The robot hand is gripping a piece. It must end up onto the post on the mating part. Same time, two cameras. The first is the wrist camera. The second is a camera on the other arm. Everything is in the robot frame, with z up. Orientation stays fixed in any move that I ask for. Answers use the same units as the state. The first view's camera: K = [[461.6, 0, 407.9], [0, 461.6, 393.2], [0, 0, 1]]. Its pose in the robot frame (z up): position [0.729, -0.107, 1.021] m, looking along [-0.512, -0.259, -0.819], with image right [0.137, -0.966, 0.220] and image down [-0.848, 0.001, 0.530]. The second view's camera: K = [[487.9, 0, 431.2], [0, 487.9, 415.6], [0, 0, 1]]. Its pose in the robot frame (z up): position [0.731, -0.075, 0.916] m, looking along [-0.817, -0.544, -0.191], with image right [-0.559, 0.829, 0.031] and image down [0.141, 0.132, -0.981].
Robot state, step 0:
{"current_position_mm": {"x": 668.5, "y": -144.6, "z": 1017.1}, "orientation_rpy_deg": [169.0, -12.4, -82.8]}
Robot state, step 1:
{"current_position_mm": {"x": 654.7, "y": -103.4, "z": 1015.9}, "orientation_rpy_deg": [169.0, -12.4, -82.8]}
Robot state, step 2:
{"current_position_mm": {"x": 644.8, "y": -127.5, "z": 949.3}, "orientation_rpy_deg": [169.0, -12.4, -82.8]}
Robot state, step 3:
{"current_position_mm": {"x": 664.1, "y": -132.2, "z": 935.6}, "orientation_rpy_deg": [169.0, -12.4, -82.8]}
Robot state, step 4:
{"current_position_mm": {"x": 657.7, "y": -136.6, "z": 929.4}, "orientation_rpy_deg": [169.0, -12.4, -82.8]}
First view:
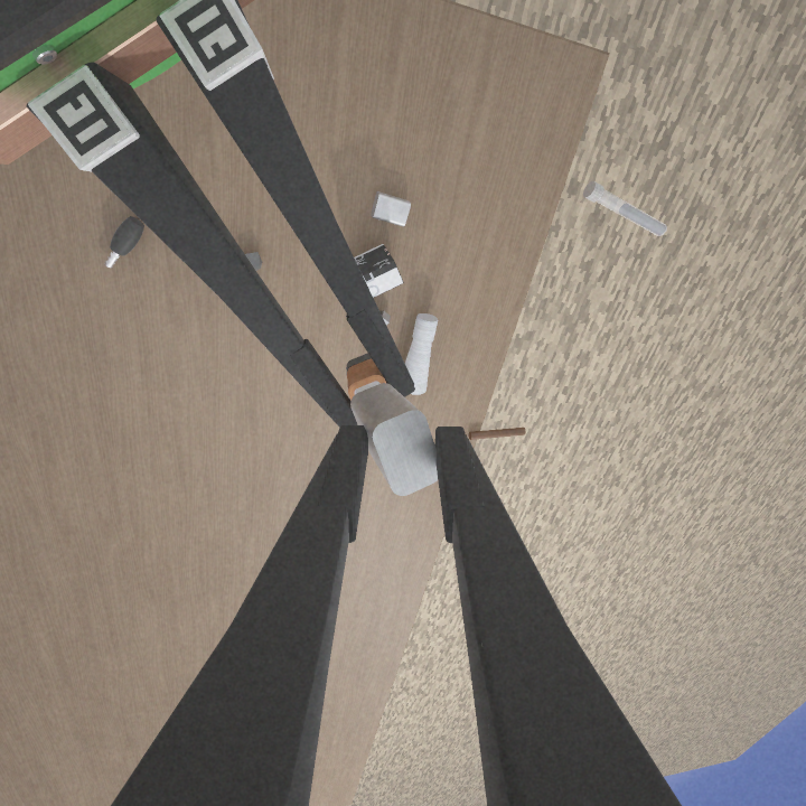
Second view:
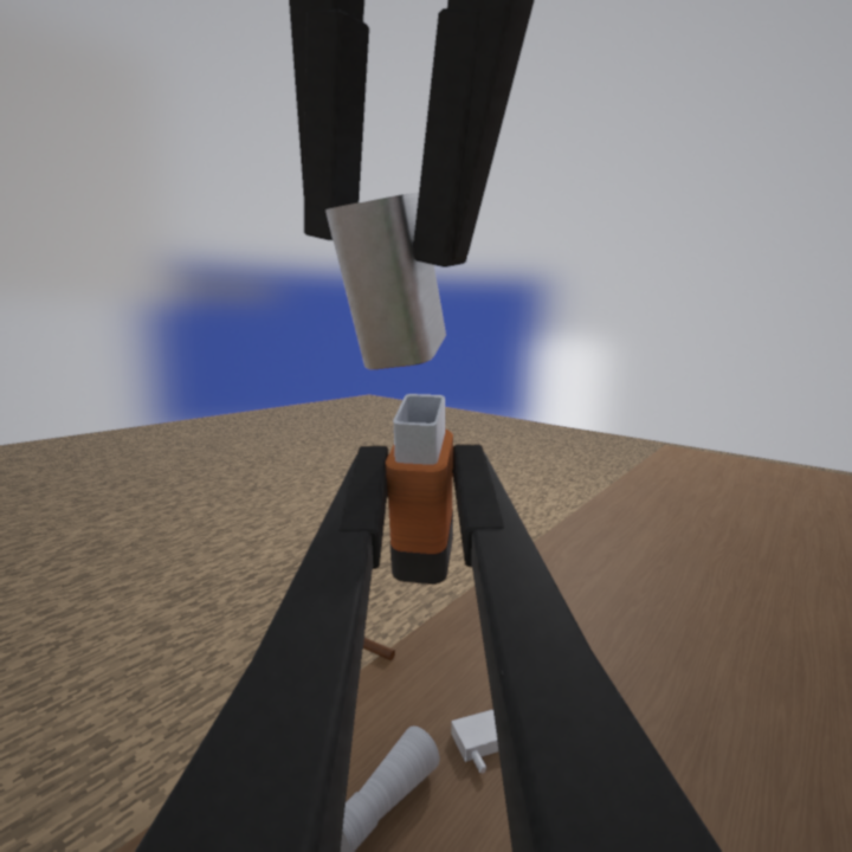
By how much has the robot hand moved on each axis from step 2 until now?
{"x": 12.9, "y": -9.1, "z": -19.9}
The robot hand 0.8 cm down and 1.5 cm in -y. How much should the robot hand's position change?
{"x": 0.0, "y": -15.0, "z": -8.0}
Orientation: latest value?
[169.0, -12.4, -82.8]
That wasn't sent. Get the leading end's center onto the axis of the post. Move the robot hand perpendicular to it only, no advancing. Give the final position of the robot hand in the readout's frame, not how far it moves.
{"x": 653.3, "y": -137.0, "z": 930.5}
